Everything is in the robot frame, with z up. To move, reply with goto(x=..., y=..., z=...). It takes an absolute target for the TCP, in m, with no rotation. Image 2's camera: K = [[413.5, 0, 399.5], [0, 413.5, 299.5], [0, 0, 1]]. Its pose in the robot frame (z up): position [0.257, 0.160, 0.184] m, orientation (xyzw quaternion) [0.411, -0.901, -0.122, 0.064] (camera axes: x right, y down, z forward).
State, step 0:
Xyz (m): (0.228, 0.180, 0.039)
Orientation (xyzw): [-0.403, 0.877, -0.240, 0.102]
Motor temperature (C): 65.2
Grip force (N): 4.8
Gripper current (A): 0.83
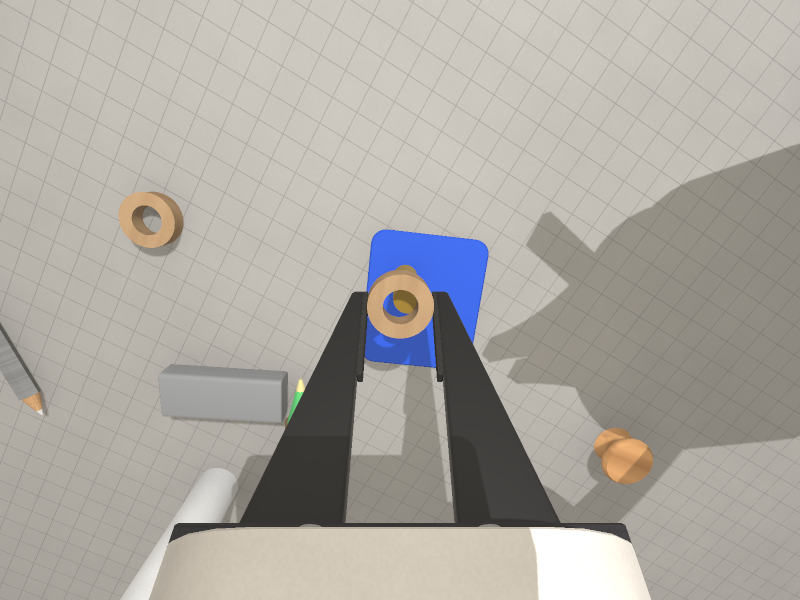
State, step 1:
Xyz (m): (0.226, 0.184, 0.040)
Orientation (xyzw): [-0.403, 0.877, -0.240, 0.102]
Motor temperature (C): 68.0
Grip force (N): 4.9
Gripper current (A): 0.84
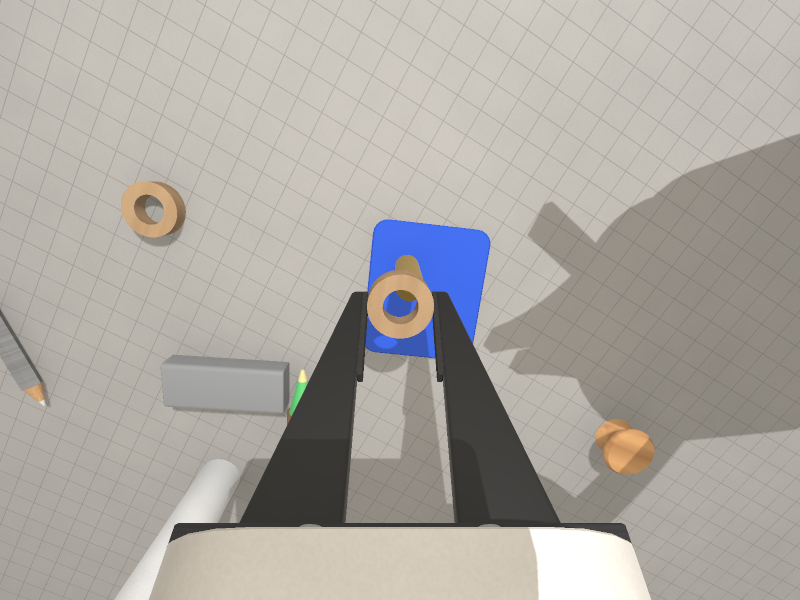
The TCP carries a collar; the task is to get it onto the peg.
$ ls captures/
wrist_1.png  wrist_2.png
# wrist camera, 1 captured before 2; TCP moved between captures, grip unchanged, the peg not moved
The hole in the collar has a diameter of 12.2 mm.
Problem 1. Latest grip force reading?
4.9 N
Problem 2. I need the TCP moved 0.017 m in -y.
goto(x=0.226, y=0.167, z=0.040)
